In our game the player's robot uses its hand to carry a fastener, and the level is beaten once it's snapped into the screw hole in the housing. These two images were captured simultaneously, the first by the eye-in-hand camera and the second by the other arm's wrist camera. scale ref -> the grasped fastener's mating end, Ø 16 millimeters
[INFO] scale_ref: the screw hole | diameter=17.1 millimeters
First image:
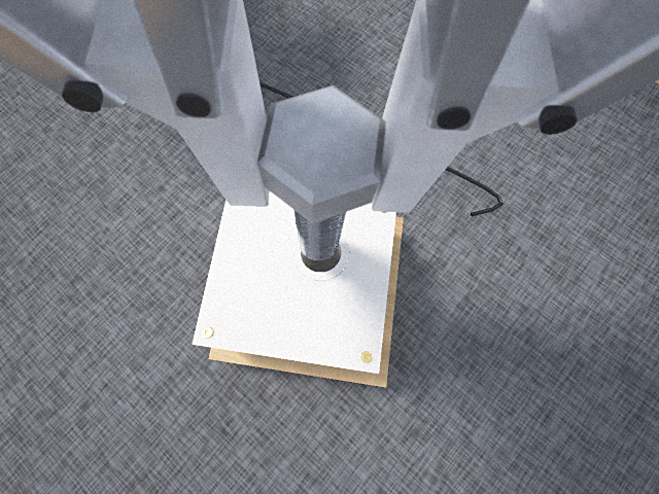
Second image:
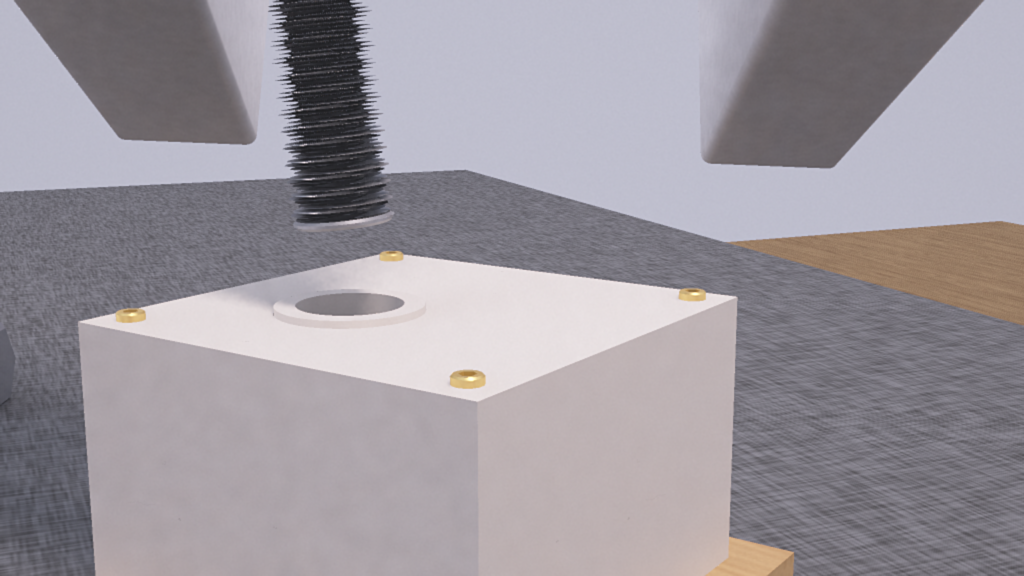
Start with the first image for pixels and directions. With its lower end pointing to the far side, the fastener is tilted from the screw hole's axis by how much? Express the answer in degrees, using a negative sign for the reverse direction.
0
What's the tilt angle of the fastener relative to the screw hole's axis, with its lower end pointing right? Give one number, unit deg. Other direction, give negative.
-5
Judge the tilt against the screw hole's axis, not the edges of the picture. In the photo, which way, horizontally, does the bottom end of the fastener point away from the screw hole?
Left
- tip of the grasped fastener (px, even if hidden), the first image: (318, 241)
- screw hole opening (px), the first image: (320, 252)
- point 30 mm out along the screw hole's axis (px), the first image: (314, 230)
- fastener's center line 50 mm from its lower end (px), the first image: (321, 181)
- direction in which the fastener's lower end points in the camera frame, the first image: [-0.04, 0.29, 0.96]
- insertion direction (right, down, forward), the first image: [0.05, 0.26, 0.96]
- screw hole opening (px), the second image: (350, 303)
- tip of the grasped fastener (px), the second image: (344, 223)
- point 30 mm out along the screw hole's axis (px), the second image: (345, 111)
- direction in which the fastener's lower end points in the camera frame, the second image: [0.09, 0.98, 0.19]
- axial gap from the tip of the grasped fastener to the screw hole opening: 13 mm
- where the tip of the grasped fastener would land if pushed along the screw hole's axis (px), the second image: (346, 305)
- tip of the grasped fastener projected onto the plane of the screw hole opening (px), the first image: (321, 250)
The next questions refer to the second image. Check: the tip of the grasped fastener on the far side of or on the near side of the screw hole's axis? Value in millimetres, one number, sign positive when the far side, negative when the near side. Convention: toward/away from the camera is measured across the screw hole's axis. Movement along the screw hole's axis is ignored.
-1
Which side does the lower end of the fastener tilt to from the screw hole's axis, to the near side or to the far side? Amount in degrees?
near side, 1°
